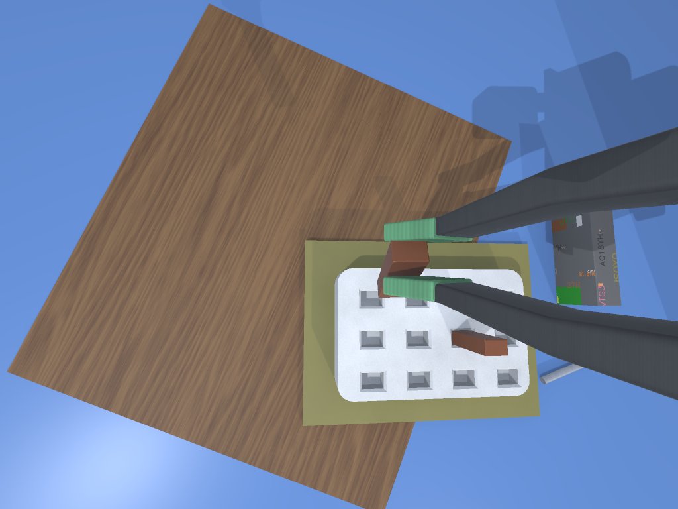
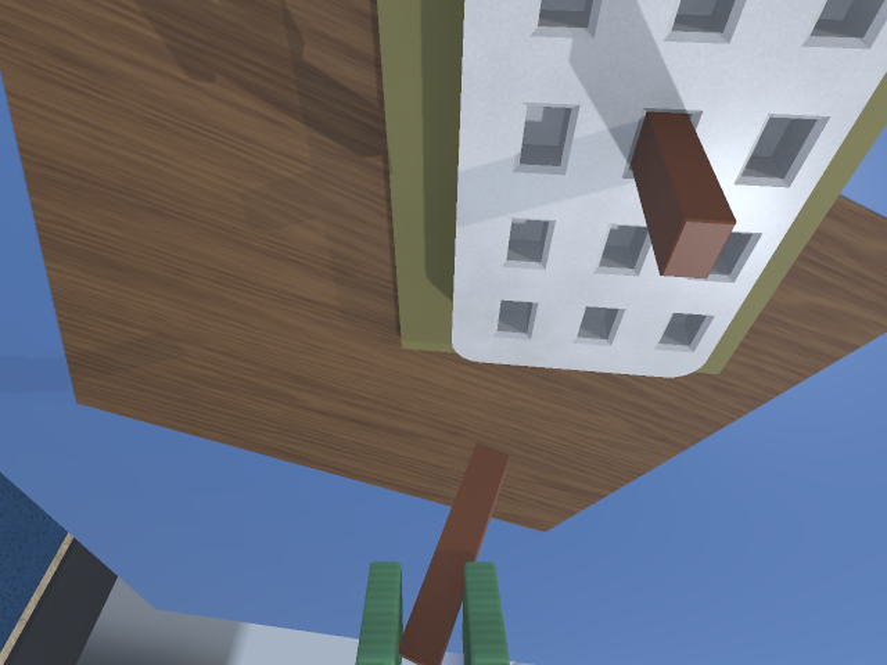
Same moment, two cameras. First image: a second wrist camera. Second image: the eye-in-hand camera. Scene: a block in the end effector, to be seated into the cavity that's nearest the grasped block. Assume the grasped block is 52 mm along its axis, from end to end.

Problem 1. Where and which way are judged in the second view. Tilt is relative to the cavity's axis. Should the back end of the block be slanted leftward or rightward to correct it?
It should be slanted rightward.
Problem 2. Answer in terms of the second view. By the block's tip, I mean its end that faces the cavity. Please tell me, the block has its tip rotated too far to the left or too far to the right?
Too far to the right.
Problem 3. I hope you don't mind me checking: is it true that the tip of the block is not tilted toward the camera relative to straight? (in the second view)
No
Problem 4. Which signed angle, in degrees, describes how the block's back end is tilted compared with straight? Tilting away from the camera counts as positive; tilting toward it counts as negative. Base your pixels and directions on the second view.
+5°
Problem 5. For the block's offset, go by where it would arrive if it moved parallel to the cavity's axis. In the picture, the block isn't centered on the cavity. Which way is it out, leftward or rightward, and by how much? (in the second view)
Leftward, 6.1 mm
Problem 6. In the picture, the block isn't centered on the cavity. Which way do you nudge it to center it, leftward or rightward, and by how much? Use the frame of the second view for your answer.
Rightward, 6.1 mm
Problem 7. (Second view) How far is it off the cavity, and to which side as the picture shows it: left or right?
6.1 mm to the left
